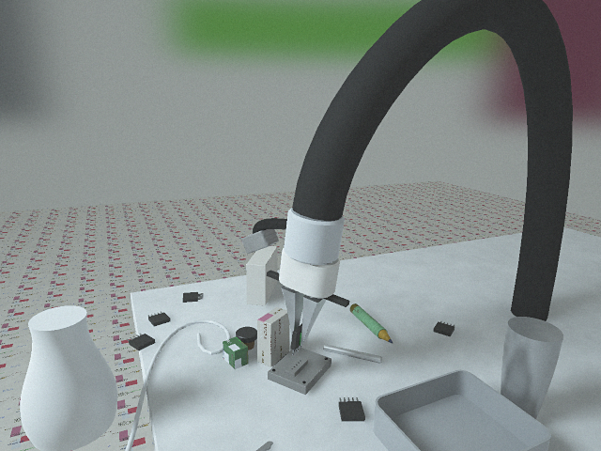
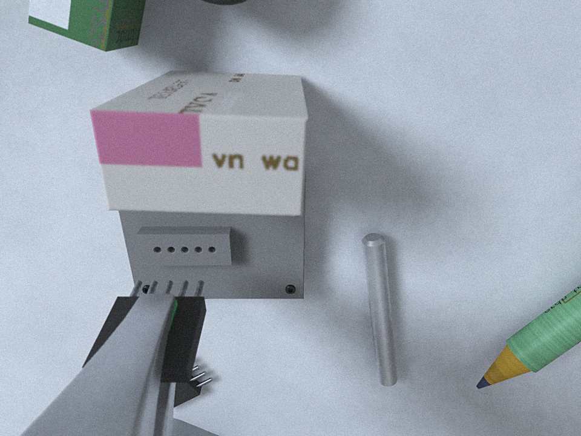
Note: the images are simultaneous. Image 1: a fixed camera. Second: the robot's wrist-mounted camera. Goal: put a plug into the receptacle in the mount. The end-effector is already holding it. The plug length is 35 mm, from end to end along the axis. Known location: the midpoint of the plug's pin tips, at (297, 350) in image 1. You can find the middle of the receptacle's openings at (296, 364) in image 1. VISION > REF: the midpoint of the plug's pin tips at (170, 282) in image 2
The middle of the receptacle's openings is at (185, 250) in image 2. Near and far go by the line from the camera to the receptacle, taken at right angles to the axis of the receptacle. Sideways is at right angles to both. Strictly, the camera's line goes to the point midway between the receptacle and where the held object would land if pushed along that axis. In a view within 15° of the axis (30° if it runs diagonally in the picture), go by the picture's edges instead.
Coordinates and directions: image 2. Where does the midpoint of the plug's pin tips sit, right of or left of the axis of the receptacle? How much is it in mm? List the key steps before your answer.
Tip at (170, 282), receptacle at (185, 250)
Gap along the axis ≈ 20.4 mm
Pushed straight in, it lands at (184, 250)
Its miss has a component of 0.4 px left
Scale that way ≈ 2.74 px/mm
Offset = 0.4 / 2.74 = 0.1 mm
Answer: Left, 0.1 mm
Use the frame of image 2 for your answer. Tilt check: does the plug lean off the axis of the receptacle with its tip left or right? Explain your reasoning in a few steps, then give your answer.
Tip at (170, 282)
10 mm back along its center line: (162, 304)
If it were straight, that would be at (161, 302)
The difference has a component of 1.6 px right
At about 3.34 px/mm, that's 1.6 / 3.34 = 0.5 mm
Its back end leans asin(0.5 / 10) = 3° that way, so its tip points left
Answer: Left
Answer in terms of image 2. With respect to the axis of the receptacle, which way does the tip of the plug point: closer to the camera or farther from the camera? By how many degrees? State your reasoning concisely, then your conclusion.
Tip at (170, 282)
10 mm back along its center line: (162, 304)
If it were straight, that would be at (161, 302)
The difference has a component of 2.6 px farther from the camera
At about 2.55 px/mm, that's 2.6 / 2.55 = 1.0 mm
Its back end leans asin(1.0 / 10) = 6° that way, so its tip points closer to the camera
Answer: Closer, 6°
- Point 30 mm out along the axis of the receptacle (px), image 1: (297, 344)
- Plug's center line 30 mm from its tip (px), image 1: (299, 330)
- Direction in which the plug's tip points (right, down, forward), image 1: [-0.12, 0.93, 0.34]
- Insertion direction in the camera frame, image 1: [-0.02, 0.96, 0.28]
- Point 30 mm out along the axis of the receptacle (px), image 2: (162, 301)
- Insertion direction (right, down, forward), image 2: [0.00, -0.45, 0.89]
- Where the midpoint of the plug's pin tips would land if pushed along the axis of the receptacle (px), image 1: (296, 364)
